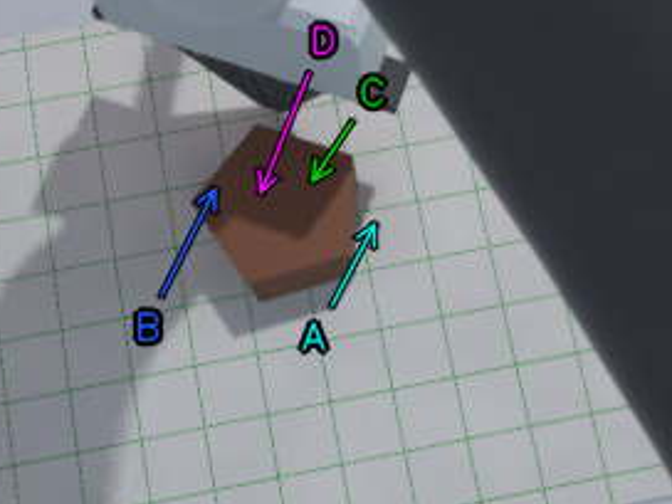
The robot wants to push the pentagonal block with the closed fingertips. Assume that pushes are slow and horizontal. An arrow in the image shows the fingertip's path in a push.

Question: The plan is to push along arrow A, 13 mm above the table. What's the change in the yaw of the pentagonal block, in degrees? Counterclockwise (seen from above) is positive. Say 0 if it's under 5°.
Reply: 35
